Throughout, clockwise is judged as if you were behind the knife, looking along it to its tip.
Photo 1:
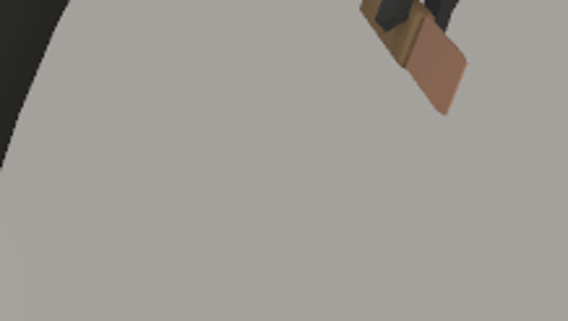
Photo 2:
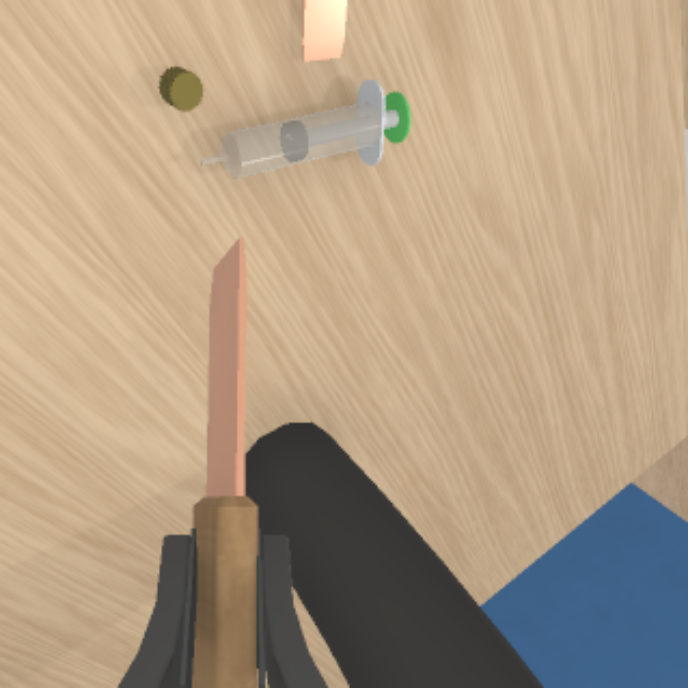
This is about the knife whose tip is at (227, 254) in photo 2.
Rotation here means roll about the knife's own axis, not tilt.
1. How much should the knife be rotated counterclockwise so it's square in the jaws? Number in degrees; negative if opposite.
+18
